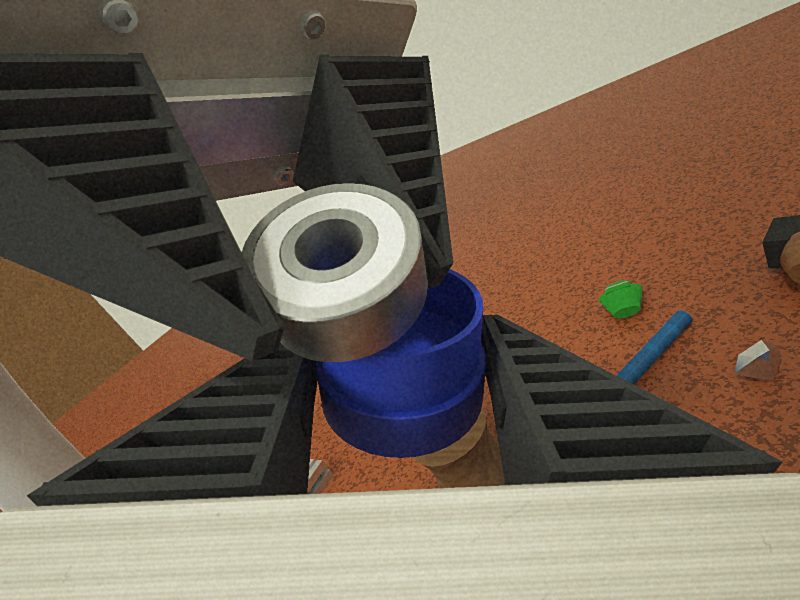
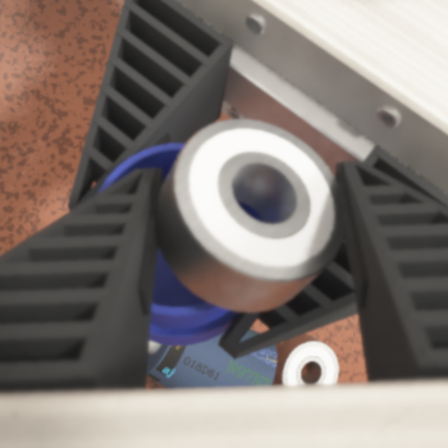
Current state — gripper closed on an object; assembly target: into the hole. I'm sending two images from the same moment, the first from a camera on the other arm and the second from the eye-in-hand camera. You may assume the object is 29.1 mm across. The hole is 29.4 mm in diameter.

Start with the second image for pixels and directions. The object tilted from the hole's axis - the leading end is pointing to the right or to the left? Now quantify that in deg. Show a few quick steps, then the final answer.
Leading end at (237, 228)
10 mm back along its center line: (260, 198)
If it were straight, that would be at (242, 207)
The difference has a component of 17.7 px to the right
At about 6.38 px/mm, that's 17.7 / 6.38 = 2.8 mm
Its tail end leans asin(2.8 / 10) = 16° that way, so its leading end points to the left
So: 16° left
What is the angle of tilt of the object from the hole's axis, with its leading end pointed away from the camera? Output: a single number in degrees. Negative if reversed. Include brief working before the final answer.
Leading end at (237, 228)
10 mm back along its center line: (260, 198)
If it were straight, that would be at (242, 207)
The difference has a component of 12.1 px further from the camera
At about 6.01 px/mm, that's 12.1 / 6.01 = 2.0 mm
Its tail end leans asin(2.0 / 10) = 12° that way, so its leading end points nearer to the camera
So: -12
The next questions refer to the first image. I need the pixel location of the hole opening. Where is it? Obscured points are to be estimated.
(398, 301)
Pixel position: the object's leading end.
(345, 289)
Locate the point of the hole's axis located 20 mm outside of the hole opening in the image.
(394, 202)
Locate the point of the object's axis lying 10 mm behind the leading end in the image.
(331, 251)
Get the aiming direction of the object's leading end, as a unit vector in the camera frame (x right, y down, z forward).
[0.13, 0.59, 0.79]
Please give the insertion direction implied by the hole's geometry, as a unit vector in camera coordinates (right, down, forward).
[0.03, 0.83, 0.56]
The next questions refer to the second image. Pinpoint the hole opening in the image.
(180, 223)
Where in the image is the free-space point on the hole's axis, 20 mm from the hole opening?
(179, 179)
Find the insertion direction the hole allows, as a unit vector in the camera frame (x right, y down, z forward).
[-0.08, 0.47, 0.88]
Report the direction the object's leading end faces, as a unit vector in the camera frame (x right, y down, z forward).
[-0.37, 0.59, 0.72]
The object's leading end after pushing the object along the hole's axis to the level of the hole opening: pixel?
(234, 238)
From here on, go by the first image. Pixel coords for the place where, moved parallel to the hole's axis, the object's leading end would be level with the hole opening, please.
(348, 316)
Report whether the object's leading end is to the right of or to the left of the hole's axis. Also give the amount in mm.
9.5 mm left
